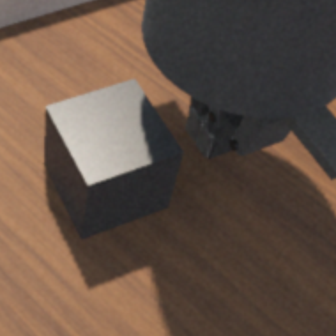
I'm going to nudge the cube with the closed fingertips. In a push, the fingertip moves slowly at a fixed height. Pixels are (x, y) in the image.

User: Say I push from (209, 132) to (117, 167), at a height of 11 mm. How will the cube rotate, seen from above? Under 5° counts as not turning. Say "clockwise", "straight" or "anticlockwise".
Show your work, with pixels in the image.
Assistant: In the image, it goes mostly left.
The center of mass is at (108, 158). Projected to the push's height, it's at (106, 170).
The push's line passes through the center of mass.
Pushing left, through the center of mass, slides it with almost no turn.
Answer: straight
